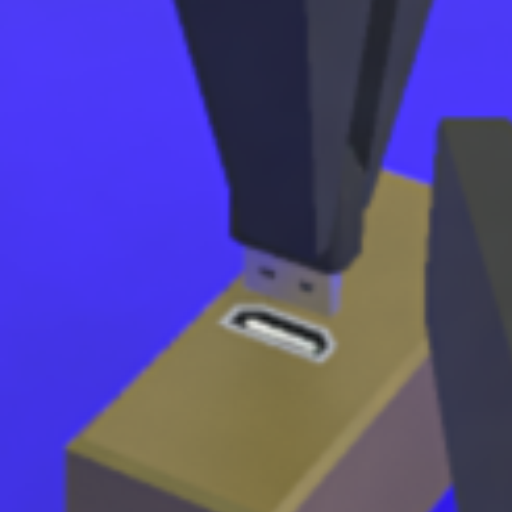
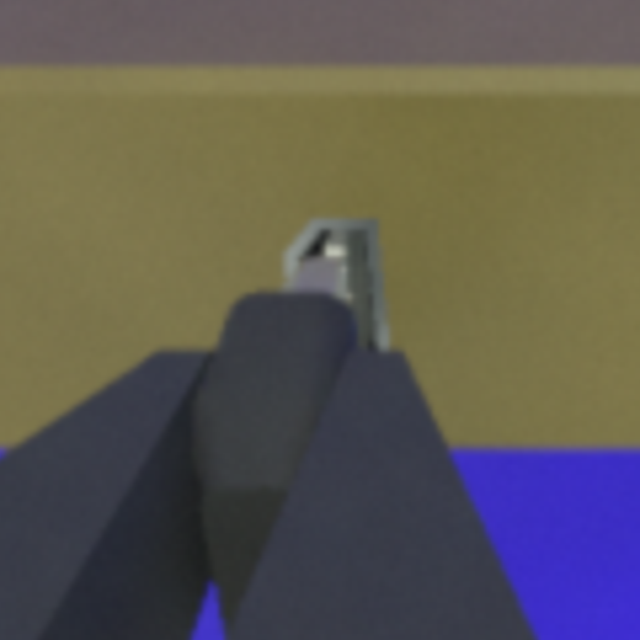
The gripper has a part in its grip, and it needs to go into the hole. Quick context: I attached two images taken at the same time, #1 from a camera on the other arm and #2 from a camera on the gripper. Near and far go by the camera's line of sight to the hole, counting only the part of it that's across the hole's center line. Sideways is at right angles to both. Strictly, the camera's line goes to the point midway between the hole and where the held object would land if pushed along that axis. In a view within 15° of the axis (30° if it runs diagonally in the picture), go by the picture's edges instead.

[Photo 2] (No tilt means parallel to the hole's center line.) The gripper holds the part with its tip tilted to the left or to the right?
The tip is tilted to the left.

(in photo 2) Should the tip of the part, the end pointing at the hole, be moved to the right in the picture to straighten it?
Yes

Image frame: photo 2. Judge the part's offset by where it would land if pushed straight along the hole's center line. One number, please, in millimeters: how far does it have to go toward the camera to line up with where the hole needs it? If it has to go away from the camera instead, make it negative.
-2 mm

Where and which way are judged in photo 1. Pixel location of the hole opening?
(281, 330)

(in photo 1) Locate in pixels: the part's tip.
(293, 295)

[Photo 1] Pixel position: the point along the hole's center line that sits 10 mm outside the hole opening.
(284, 273)

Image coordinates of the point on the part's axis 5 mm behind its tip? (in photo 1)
(294, 267)

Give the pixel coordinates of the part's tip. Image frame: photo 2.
(322, 343)

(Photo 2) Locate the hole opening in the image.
(339, 319)

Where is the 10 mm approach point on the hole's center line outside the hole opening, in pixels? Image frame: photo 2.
(316, 384)

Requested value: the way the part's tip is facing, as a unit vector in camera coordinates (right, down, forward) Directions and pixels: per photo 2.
[-0.04, -0.53, 0.85]

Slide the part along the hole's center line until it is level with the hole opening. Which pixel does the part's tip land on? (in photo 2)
(338, 299)

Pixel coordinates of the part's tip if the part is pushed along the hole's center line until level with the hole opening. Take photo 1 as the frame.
(291, 334)
